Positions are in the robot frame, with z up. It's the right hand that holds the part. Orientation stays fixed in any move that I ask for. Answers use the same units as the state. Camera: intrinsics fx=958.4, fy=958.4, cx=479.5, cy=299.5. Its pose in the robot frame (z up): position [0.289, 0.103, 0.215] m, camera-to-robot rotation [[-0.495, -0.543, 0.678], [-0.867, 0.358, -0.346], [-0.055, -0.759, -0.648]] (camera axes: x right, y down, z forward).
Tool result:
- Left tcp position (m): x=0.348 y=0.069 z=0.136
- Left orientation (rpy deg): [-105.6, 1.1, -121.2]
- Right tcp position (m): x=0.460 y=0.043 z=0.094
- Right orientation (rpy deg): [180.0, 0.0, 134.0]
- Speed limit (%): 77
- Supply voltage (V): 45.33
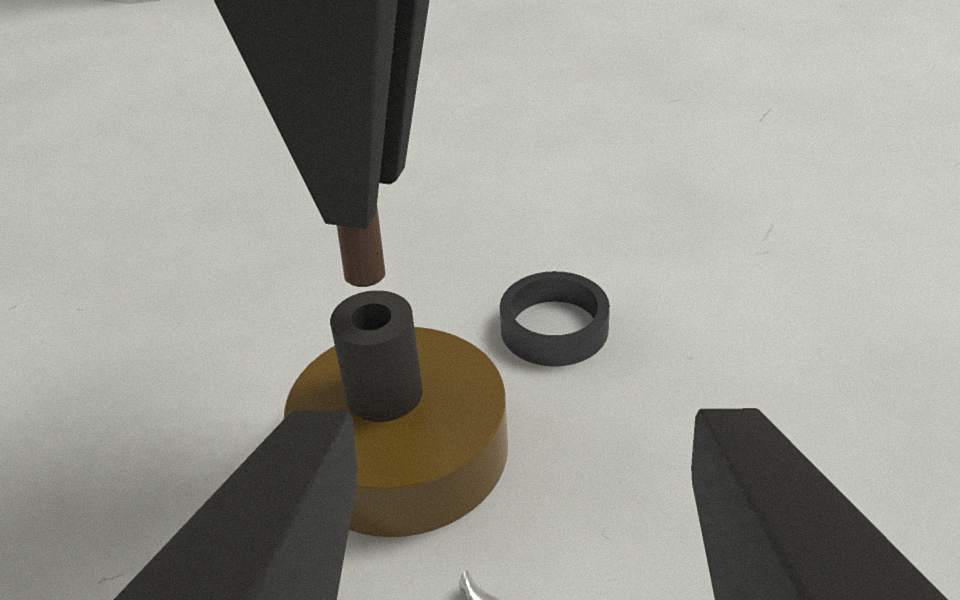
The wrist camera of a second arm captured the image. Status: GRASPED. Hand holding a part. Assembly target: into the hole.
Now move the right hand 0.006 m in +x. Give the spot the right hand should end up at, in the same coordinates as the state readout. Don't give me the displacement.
x=0.466 y=0.043 z=0.094
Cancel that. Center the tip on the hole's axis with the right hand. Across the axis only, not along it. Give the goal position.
x=0.461 y=0.043 z=0.094
